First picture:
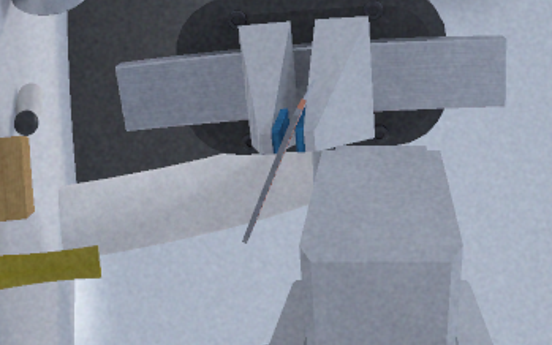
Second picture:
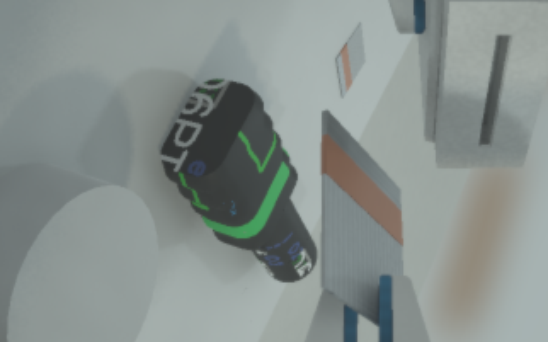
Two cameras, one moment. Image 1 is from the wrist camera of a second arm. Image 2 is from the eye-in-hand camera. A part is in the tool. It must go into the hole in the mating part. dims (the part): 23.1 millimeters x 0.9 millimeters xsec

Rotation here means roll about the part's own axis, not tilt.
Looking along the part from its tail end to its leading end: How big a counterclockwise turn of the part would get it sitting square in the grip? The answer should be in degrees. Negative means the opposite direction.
-27
